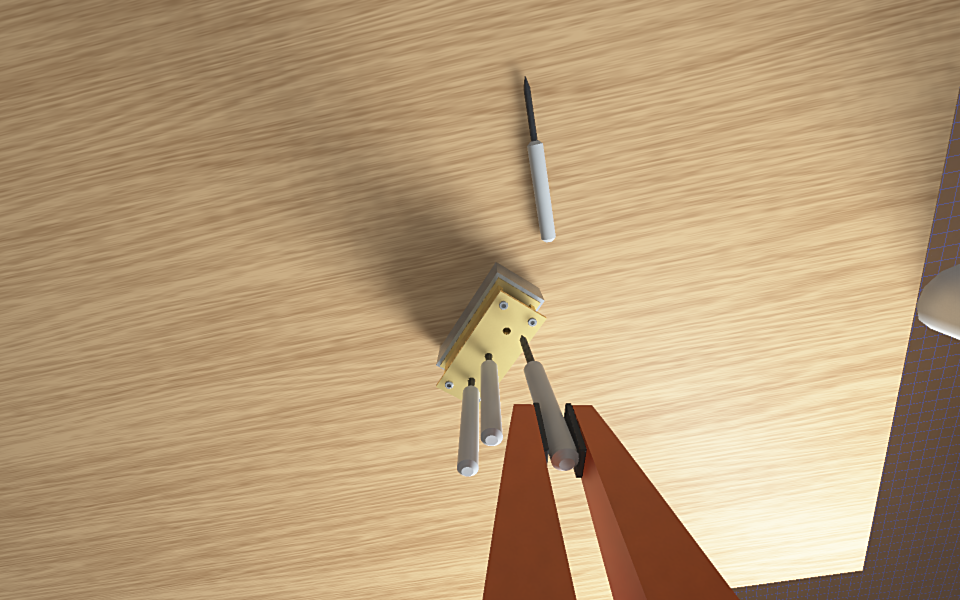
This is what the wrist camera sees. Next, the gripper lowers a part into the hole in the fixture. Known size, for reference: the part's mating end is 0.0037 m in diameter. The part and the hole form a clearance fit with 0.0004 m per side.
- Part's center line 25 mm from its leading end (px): [529, 359]
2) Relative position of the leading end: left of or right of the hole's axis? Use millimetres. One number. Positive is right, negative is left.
7.3
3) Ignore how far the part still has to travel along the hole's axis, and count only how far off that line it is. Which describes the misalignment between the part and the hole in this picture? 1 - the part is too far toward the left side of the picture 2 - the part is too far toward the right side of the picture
2
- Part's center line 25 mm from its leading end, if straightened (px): [526, 358]
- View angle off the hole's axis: 25.2 degrees
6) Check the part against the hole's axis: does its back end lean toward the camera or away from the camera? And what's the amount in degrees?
1.0 degrees away
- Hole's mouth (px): [506, 331]
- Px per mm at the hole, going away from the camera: 1.7
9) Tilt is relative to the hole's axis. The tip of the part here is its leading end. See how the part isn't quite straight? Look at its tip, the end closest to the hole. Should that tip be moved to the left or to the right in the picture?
Right
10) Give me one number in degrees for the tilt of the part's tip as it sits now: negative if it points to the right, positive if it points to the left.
+3.2°
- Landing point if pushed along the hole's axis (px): [520, 330]
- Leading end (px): [521, 335]
